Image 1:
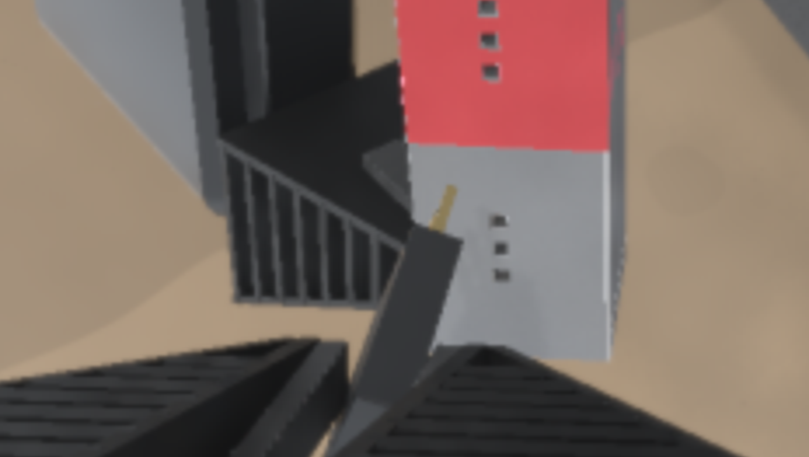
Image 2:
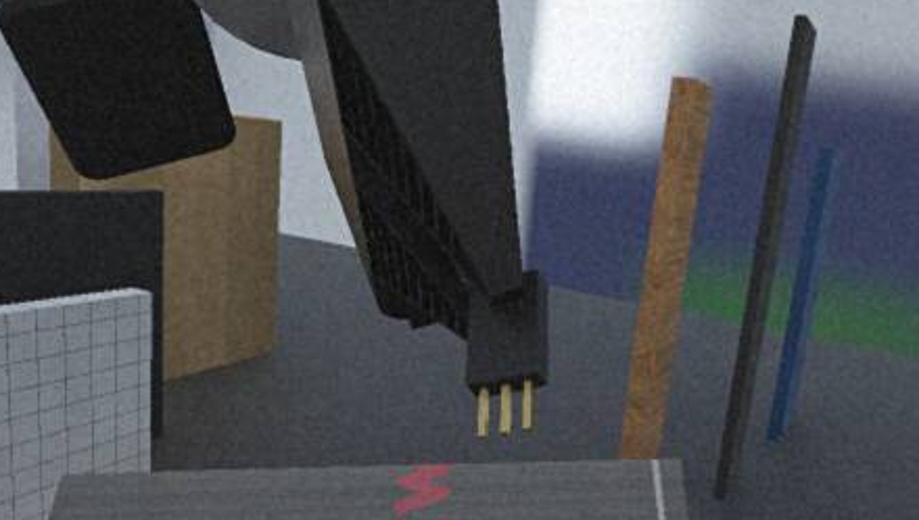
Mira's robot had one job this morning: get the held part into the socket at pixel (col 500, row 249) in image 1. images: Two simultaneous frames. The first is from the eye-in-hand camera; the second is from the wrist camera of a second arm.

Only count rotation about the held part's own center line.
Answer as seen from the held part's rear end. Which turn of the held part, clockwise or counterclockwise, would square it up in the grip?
Counterclockwise
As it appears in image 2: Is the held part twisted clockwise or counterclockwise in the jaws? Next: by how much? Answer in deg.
Counterclockwise, 23°
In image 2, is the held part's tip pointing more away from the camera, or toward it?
Toward
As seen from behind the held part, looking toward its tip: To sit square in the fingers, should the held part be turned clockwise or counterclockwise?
Counterclockwise
